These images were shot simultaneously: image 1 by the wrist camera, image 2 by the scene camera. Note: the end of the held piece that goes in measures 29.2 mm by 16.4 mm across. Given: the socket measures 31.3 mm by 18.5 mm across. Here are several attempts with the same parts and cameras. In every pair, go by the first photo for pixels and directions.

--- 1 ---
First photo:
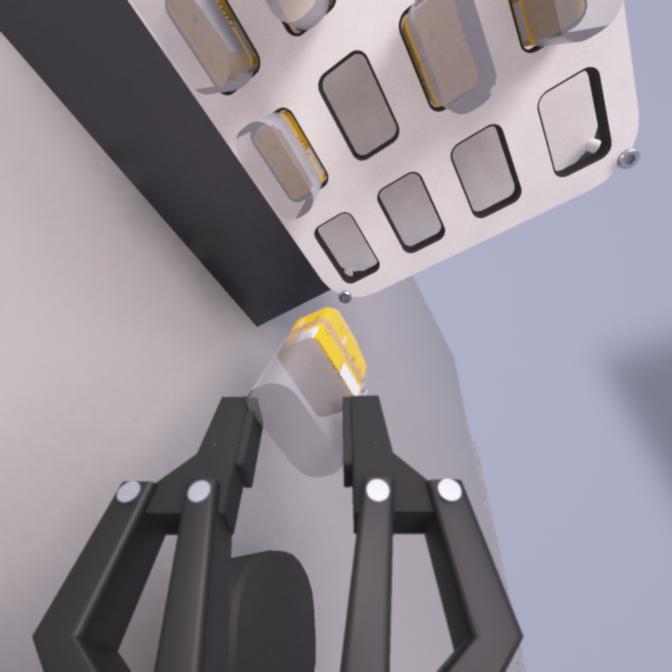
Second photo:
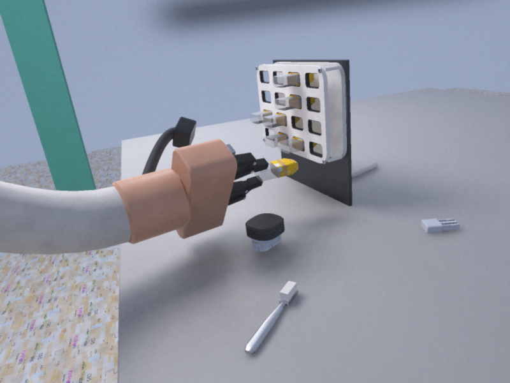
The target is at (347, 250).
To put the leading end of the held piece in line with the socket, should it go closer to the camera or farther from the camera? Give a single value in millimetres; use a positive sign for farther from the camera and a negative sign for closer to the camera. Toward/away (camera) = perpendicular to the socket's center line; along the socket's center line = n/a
-16
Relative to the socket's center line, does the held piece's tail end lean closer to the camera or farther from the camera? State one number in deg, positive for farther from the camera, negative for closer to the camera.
-6
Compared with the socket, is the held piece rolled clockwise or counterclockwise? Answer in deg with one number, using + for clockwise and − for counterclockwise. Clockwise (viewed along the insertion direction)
+1
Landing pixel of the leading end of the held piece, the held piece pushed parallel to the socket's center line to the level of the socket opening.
(344, 279)
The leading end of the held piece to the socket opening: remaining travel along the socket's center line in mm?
44 mm

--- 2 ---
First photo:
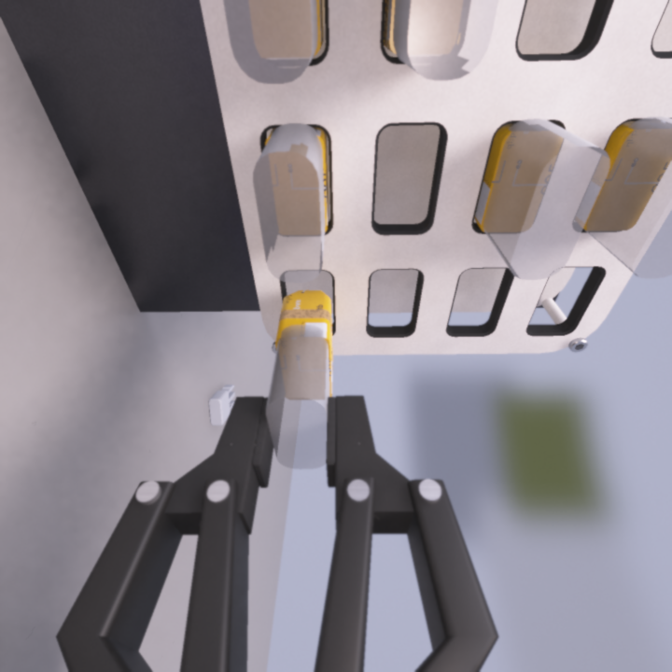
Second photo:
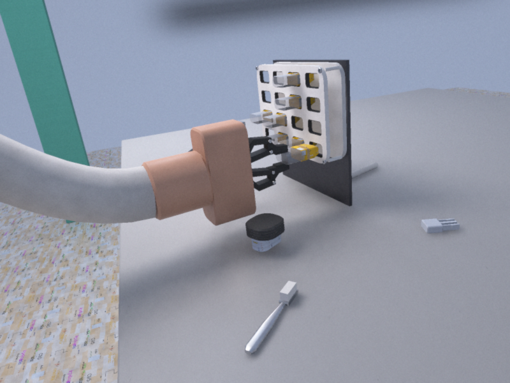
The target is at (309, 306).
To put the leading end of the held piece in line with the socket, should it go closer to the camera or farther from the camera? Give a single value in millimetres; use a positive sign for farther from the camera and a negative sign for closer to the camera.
0
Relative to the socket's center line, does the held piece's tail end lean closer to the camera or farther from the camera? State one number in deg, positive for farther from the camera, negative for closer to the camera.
0
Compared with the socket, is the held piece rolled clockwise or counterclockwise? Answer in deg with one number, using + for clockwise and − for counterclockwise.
0
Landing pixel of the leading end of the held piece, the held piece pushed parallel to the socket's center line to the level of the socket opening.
(311, 307)
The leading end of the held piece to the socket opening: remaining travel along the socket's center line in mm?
1 mm

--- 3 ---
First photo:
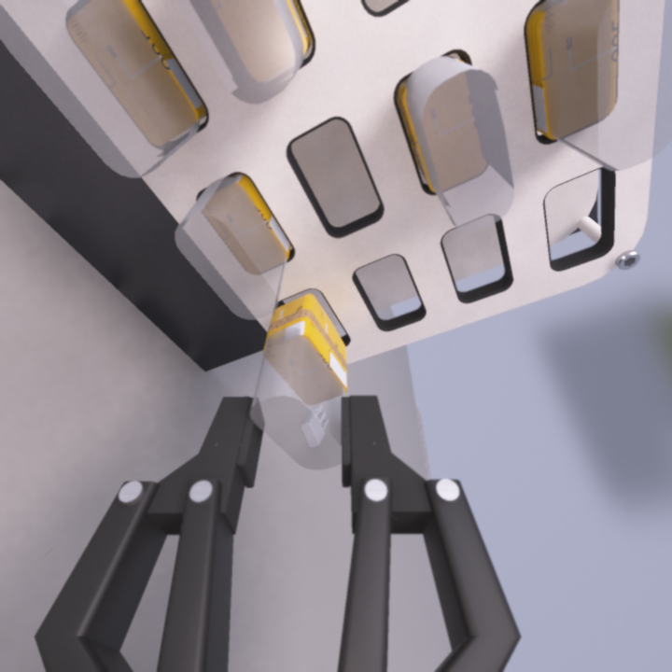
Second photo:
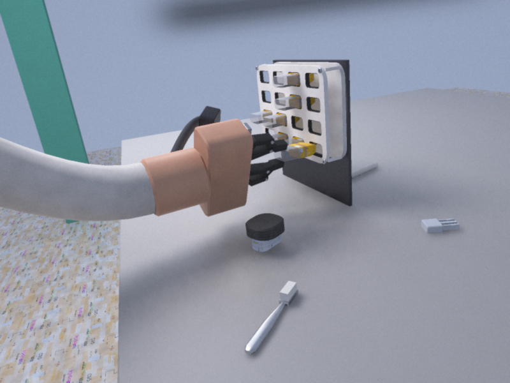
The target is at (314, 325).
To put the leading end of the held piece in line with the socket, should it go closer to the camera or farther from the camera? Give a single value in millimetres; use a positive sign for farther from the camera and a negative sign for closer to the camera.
+6
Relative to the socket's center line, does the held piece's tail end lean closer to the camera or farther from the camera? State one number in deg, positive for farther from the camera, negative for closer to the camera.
-3
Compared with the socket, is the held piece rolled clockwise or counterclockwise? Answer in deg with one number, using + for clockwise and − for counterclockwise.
-2
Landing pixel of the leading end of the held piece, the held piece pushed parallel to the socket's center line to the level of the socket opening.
(312, 313)
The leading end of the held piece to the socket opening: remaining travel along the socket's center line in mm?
1 mm
